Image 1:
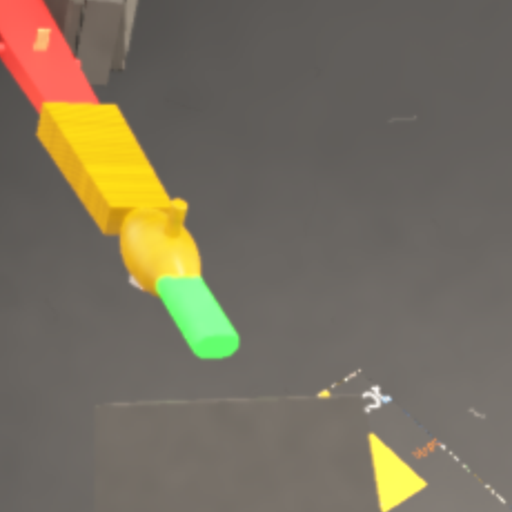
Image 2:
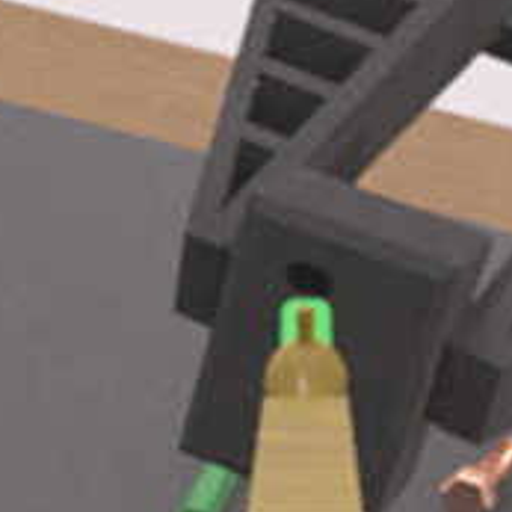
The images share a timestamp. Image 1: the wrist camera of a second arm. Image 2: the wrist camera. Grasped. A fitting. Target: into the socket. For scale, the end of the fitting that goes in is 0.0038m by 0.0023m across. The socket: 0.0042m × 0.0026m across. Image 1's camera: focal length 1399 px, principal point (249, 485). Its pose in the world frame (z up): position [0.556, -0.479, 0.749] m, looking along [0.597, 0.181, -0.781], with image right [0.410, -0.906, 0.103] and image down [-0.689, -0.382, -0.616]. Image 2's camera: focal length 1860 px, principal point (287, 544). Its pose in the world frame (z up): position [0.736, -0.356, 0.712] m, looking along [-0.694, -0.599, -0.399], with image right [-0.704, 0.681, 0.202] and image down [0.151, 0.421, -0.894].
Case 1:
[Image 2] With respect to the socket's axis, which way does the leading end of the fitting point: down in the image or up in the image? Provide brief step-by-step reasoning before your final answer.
Leading end at (306, 312)
30 mm back along its center line: (305, 497)
If it were straight, that would be at (177, 410)
The difference has a component of 83.8 px down in the image
At about 14.4 px/mm, that's 83.8 / 14.4 = 5.8 mm
Its back end leans asin(5.8 / 30) = 11° that way, so its leading end points up in the image
Answer: Up

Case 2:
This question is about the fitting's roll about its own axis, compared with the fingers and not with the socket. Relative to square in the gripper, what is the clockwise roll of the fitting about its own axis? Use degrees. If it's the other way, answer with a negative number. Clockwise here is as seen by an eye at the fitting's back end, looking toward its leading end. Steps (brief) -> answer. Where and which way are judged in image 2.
Across its leading end, its midline runs from (282, 312) to (329, 312)
Square in the fingers, that would run from (282, 312) to (329, 312)
So it's rolled about 0°
Answer: 0

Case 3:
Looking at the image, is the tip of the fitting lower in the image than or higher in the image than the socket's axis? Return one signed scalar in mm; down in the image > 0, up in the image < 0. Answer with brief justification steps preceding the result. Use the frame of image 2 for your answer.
Leading end at (306, 312), socket at (307, 281)
Gap along the axis ≈ 8.9 mm
Pushed straight in, it lands at (335, 289)
Its miss has a component of 6.9 px down in the image
Scale that way ≈ 11.62 px/mm
Offset = 6.9 / 11.62 = 0.6 mm
Answer: +0.6

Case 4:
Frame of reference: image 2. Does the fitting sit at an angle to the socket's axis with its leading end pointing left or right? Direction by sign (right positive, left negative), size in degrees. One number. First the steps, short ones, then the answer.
Leading end at (306, 312)
30 mm back along its center line: (305, 497)
If it were straight, that would be at (177, 410)
The difference has a component of 118.8 px right
At about 14.36 px/mm, that's 118.8 / 14.36 = 8.3 mm
Its back end leans asin(8.3 / 30) = 16° that way, so its leading end points left
Answer: -16

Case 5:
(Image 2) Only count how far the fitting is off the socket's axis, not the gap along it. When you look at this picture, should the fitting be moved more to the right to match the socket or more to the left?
left

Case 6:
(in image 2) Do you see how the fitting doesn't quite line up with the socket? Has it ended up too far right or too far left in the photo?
It's ended up too far right.

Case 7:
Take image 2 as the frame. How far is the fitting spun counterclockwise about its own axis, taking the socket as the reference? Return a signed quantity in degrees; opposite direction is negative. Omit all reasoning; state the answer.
+16

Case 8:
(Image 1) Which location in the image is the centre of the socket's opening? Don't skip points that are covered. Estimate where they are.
(258, 432)

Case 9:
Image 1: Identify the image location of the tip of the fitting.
(217, 346)

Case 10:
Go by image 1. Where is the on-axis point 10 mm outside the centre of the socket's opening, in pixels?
(248, 336)

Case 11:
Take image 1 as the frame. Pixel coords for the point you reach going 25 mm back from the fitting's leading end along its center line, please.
(113, 178)

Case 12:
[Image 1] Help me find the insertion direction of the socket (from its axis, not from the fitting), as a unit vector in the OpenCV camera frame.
[0.07, 0.79, -0.61]

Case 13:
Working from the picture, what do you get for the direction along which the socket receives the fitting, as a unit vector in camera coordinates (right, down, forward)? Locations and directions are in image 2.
[0.29, -0.33, 0.90]

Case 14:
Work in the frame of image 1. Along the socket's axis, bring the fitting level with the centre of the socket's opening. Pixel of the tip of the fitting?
(224, 432)

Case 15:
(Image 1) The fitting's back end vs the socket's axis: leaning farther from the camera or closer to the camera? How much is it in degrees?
5 degrees farther

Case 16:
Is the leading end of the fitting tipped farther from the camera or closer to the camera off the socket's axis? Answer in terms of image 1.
Closer
